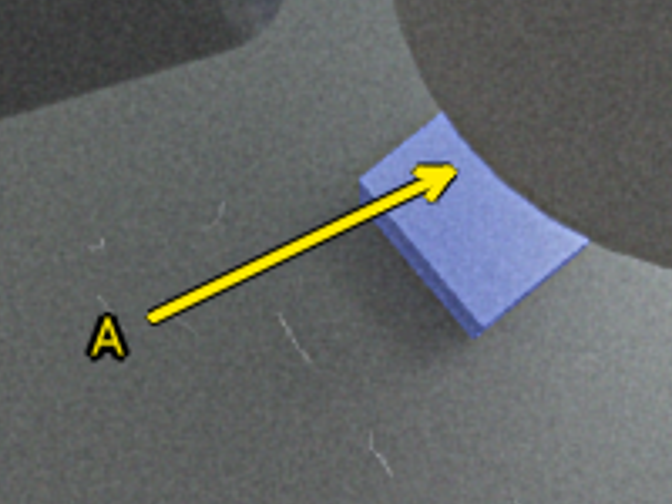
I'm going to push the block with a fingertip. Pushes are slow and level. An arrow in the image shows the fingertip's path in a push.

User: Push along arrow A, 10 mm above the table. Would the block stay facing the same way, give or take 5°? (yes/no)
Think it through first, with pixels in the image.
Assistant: The push goes from [152, 317] to [448, 172].
In the image, it goes mostly right.
The center of mass is at [474, 216].
The push's line passes above the center of mass.
Pushing right, above the center of mass, turns it clockwise.
Answer: no
